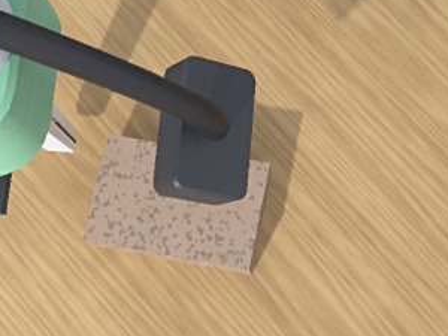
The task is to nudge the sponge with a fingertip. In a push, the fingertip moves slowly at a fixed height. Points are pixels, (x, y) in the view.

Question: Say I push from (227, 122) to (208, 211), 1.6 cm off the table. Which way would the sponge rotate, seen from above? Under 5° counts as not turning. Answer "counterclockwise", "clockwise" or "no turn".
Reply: clockwise
